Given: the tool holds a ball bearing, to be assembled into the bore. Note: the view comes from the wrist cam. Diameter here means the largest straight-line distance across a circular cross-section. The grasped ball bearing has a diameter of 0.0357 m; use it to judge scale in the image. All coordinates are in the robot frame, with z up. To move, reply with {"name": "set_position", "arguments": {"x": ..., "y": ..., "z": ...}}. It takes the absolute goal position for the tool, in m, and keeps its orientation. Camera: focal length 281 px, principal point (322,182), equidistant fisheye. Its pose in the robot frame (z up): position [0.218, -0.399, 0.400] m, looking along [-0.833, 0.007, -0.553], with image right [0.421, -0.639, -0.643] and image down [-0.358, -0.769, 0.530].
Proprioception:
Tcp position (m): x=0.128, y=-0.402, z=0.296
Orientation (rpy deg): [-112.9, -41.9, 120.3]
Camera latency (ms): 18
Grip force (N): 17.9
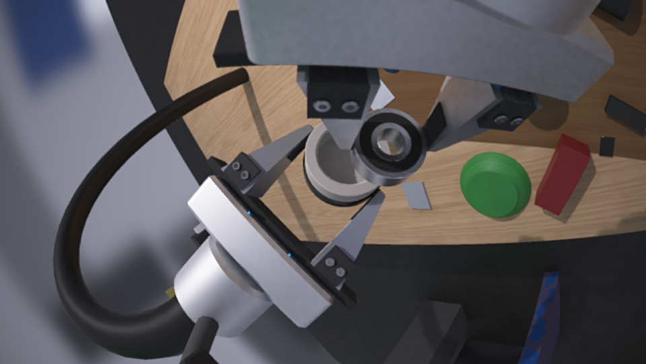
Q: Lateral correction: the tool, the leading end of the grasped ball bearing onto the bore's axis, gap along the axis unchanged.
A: {"name": "set_position", "arguments": {"x": 0.123, "y": -0.387, "z": 0.302}}
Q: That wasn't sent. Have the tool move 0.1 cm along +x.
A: {"name": "set_position", "arguments": {"x": 0.129, "y": -0.402, "z": 0.296}}
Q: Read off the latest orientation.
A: [-112.9, -41.9, 120.3]
